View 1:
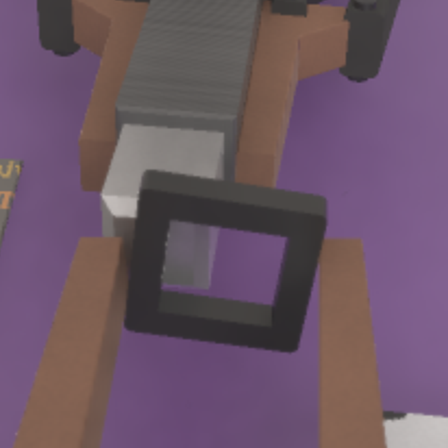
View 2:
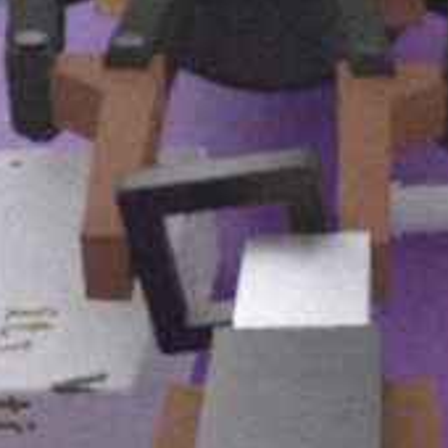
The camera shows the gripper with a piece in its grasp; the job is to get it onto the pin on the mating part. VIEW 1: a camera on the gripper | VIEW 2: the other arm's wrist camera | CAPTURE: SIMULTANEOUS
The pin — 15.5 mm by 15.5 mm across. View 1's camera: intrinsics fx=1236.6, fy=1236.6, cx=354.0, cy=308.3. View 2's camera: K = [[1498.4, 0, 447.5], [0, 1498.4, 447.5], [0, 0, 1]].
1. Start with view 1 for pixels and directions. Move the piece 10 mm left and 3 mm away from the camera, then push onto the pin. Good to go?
No. Tilt the piece's back end 3° left, pivoting on its leading end. Roll it 6° counterclockwise, as seen from its back end. Then make that move, and push it straight on.
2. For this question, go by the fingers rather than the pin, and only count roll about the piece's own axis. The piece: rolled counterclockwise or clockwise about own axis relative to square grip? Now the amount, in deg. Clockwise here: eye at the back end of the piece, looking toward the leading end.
clockwise, 10°
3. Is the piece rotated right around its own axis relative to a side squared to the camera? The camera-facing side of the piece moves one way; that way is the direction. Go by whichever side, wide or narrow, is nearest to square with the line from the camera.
yes
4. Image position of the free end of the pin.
(154, 251)
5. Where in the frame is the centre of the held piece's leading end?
(224, 253)
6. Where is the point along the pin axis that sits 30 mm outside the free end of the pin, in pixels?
(120, 390)
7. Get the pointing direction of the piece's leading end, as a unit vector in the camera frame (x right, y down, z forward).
[-0.02, -0.65, 0.76]
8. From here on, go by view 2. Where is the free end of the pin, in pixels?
(312, 277)
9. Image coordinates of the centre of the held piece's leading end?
(233, 265)
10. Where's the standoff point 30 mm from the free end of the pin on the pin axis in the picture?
(321, 164)
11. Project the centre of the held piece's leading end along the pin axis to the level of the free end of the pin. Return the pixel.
(233, 269)
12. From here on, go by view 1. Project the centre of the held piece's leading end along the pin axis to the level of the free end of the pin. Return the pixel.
(225, 249)
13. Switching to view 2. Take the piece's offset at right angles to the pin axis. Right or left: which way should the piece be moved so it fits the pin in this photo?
right
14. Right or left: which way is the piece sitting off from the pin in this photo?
left
